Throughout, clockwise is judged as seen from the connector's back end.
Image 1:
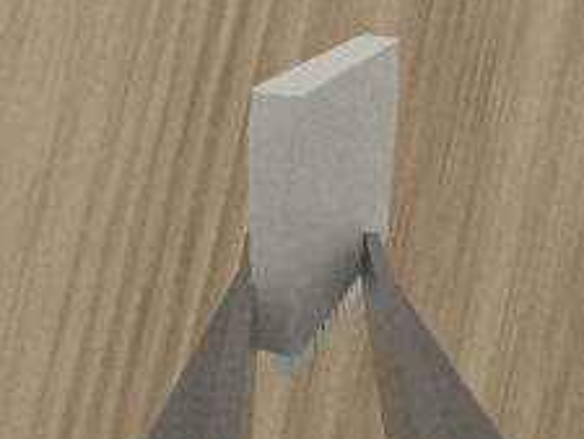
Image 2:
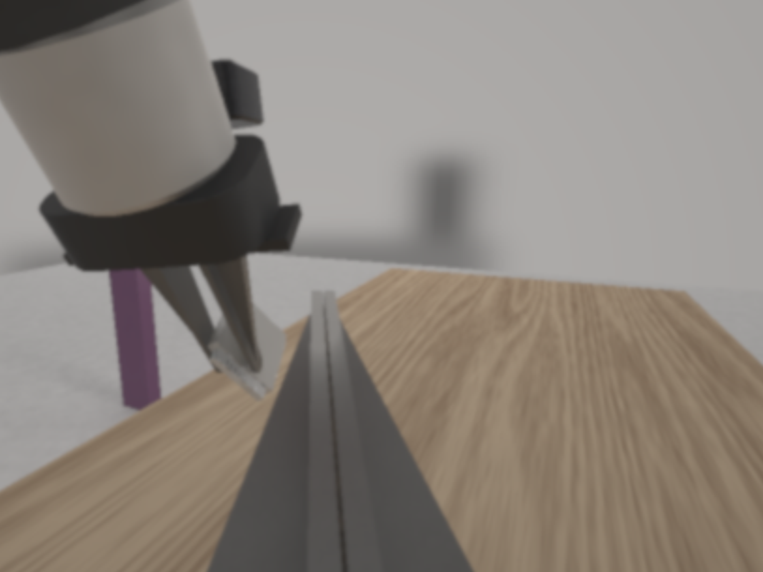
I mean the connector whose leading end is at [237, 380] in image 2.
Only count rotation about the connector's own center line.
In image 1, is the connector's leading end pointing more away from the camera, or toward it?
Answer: away
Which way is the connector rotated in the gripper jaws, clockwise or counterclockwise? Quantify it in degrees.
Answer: 26° clockwise
